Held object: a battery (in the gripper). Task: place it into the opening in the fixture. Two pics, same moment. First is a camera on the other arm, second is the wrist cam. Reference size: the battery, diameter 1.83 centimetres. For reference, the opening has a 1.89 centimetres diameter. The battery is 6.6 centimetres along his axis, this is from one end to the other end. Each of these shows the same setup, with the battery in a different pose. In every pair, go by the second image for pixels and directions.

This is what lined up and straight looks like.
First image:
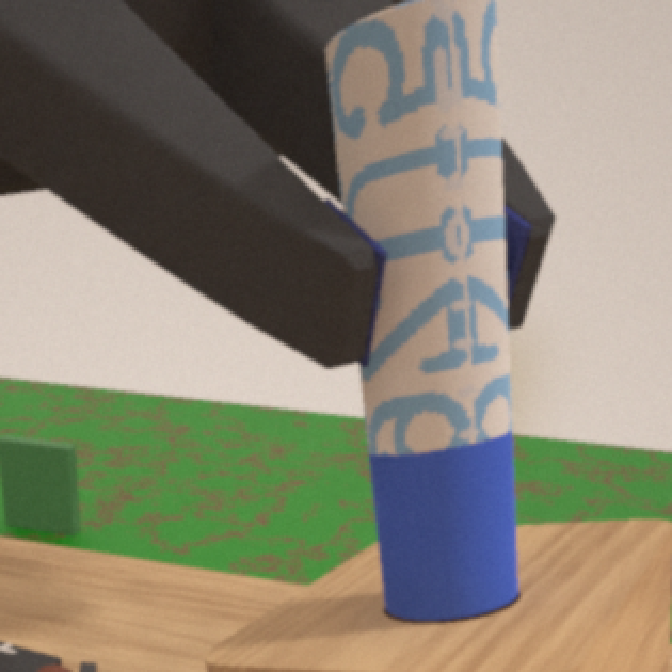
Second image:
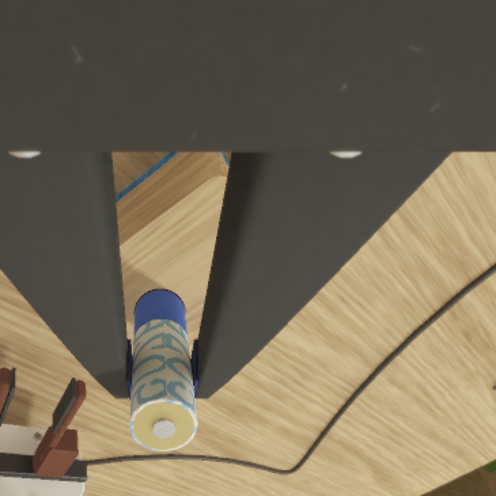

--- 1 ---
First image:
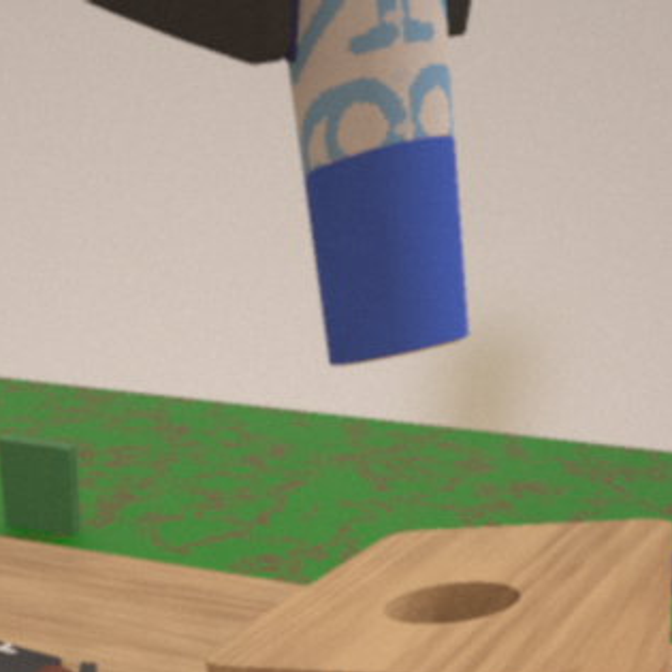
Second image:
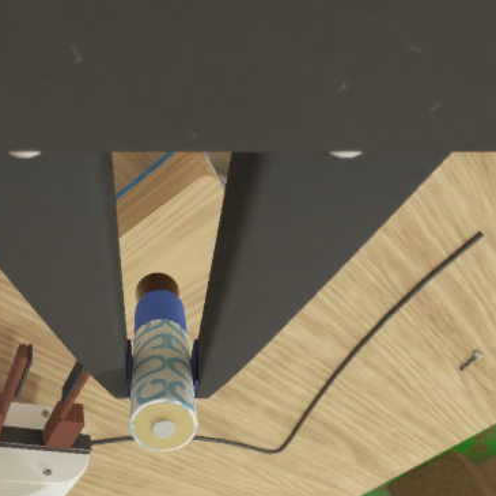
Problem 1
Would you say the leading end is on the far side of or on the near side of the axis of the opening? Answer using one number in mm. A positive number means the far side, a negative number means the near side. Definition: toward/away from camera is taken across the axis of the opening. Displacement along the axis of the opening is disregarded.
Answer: -7.7
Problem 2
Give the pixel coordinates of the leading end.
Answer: [159, 313]

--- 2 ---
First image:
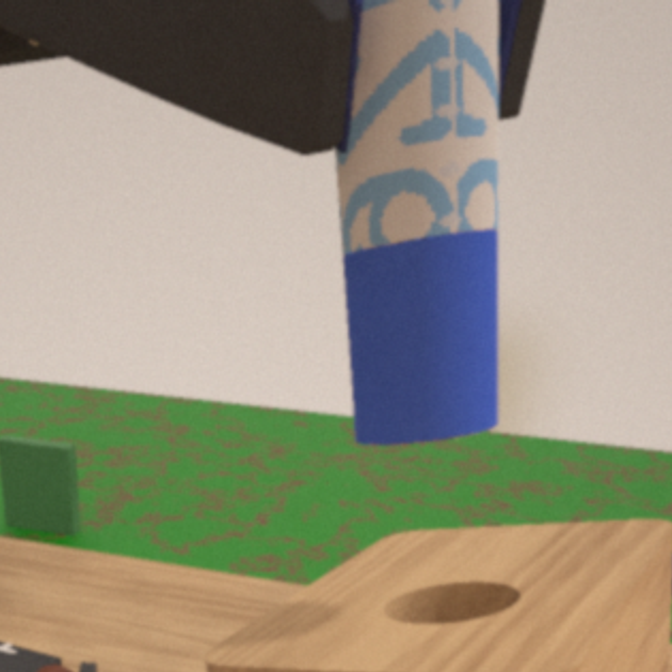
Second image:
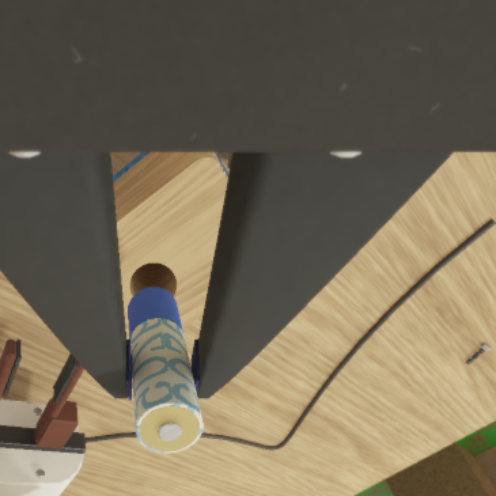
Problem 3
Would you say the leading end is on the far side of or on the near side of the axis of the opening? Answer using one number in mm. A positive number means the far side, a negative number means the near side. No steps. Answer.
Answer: -1.4
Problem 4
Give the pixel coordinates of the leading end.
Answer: [152, 310]

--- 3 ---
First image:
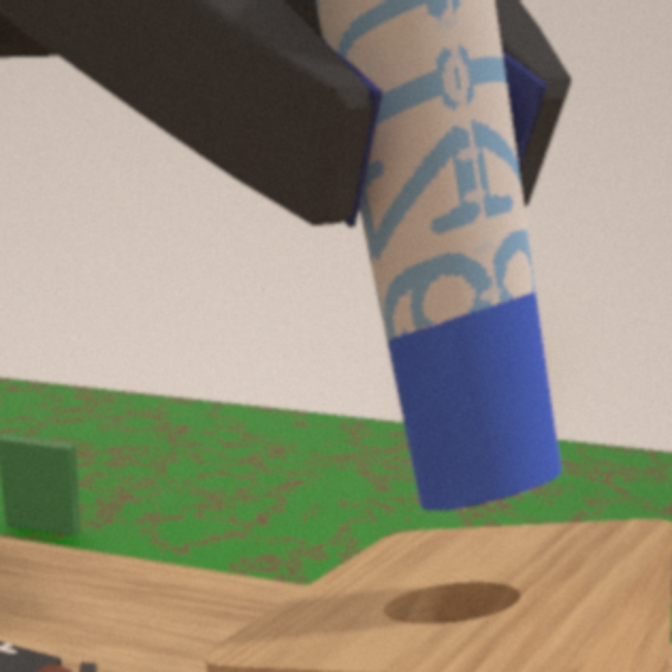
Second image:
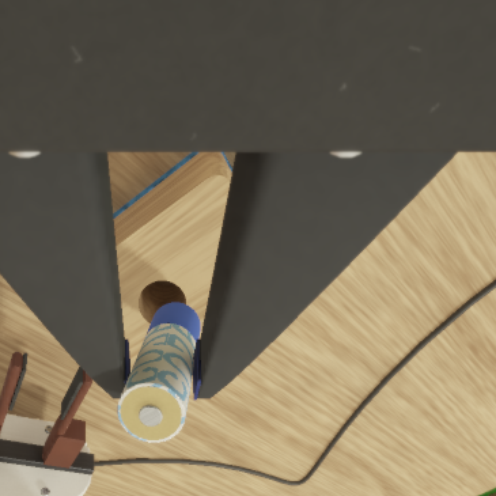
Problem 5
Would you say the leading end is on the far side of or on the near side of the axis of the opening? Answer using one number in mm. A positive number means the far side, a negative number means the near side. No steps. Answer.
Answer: 2.2
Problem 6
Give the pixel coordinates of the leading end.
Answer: [176, 326]

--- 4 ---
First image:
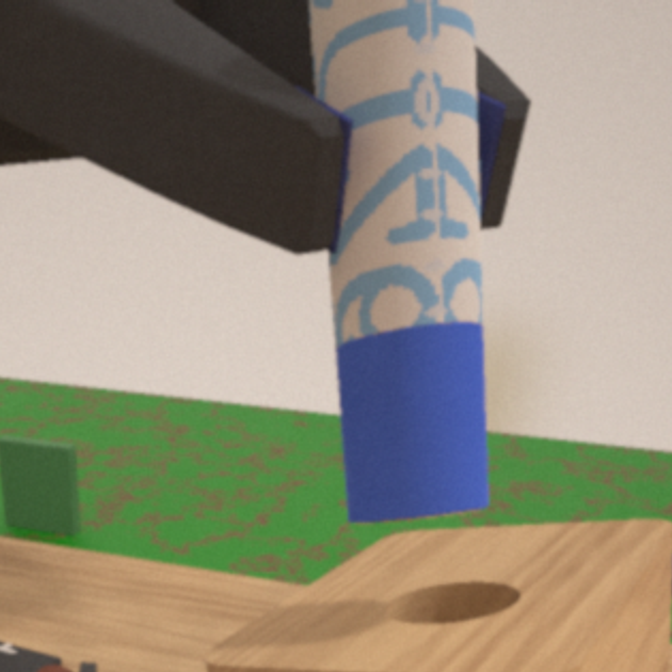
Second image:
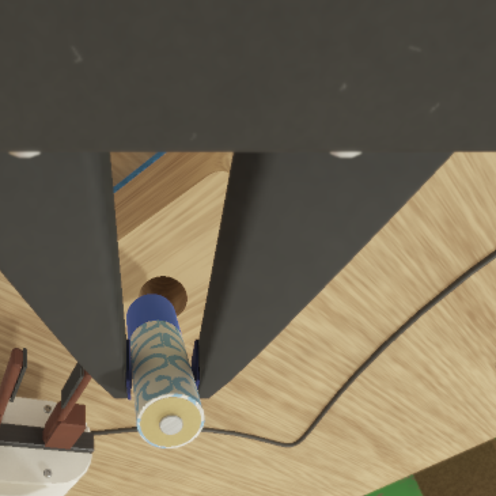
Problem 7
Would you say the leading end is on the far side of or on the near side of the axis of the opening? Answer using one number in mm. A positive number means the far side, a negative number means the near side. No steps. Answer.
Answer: 0.3
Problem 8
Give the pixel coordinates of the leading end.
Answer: [150, 317]
